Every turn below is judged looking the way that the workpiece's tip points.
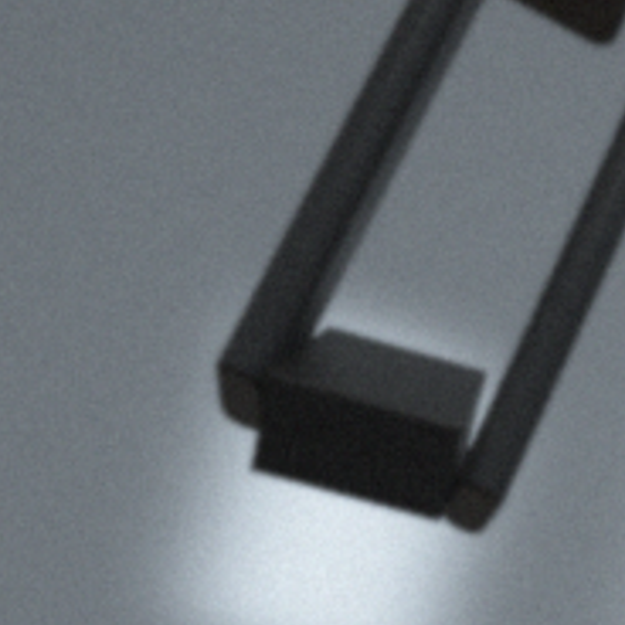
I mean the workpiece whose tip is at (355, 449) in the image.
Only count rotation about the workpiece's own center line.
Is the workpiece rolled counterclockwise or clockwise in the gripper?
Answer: Clockwise
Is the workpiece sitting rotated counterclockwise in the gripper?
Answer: No
